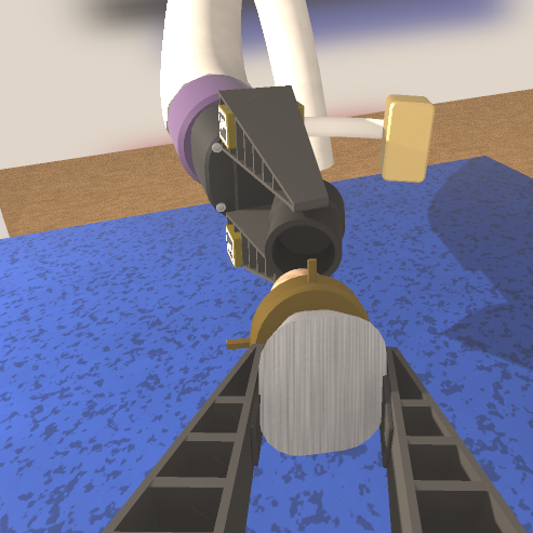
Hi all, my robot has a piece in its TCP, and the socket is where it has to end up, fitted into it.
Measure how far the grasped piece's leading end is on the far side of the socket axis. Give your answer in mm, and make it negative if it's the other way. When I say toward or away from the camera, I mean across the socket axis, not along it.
6
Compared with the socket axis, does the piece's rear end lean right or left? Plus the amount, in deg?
right, 8°
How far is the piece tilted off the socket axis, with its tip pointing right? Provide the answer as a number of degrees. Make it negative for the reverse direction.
-8
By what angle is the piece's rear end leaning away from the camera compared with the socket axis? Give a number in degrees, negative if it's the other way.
-20
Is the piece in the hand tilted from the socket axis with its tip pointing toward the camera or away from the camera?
away
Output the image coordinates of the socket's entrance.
(303, 253)
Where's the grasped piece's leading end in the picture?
(299, 297)
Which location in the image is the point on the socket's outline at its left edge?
(271, 249)
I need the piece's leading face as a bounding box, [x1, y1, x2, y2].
[270, 269, 328, 326]
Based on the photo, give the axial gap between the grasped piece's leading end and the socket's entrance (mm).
19 mm
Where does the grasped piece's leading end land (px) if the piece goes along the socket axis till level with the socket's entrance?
(303, 266)
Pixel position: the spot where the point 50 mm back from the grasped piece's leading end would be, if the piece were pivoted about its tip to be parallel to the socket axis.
(284, 431)
